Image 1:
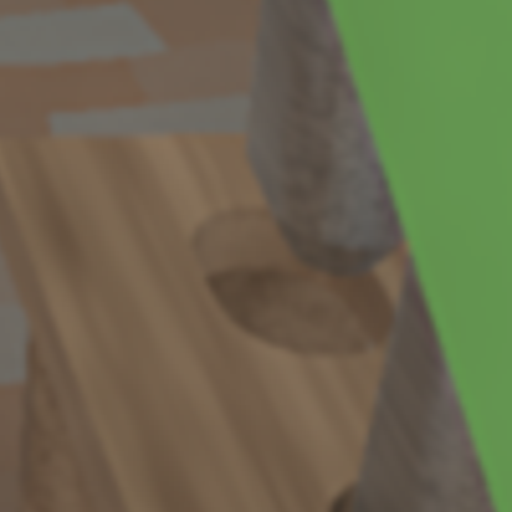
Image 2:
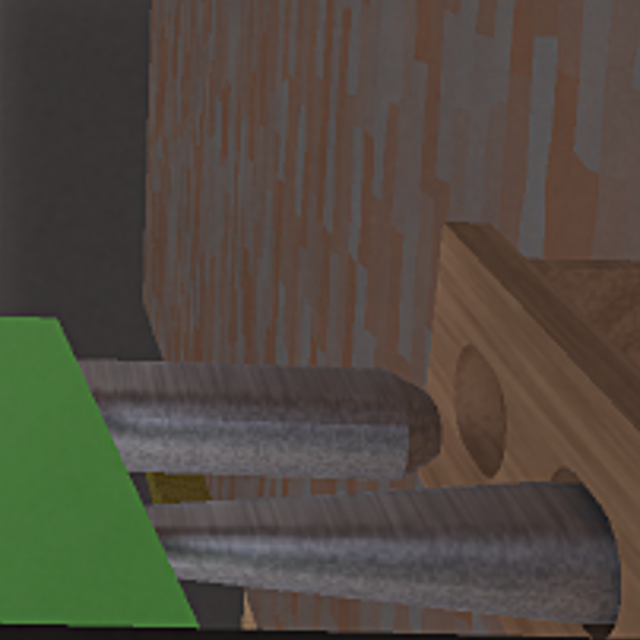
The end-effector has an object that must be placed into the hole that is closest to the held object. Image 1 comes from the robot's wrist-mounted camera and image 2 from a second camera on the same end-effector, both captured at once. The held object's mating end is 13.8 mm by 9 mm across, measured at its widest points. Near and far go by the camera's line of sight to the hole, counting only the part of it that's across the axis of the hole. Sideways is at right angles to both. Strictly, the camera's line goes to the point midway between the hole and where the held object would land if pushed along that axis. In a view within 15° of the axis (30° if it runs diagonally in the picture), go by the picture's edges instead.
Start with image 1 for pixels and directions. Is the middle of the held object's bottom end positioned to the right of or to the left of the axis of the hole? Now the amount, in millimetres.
Right, 1.8 mm
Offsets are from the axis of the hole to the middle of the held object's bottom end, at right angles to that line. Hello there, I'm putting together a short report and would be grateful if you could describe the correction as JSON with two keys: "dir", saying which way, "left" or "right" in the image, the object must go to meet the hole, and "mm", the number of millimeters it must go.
{"dir": "left", "mm": 1.8}
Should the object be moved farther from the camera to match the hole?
Yes
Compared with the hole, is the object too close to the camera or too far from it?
Too close
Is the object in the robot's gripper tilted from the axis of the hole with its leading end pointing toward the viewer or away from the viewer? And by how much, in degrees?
Toward, 0.4°
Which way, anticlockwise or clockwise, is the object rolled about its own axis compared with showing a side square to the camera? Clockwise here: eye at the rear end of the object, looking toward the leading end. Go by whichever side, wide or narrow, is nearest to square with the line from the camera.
Anticlockwise
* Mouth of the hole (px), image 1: [291, 278]
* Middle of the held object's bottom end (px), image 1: [324, 237]
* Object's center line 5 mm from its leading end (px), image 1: [332, 170]
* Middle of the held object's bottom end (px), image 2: [429, 424]
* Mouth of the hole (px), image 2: [478, 409]
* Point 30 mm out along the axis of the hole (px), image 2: [188, 402]
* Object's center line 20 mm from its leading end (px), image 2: [230, 418]
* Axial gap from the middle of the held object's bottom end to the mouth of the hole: 6.2 mm
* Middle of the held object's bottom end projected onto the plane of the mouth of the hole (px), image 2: [492, 425]
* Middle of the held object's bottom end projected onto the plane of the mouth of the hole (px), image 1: [316, 317]
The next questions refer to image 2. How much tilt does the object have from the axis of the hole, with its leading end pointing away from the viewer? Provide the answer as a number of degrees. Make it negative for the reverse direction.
-0.1
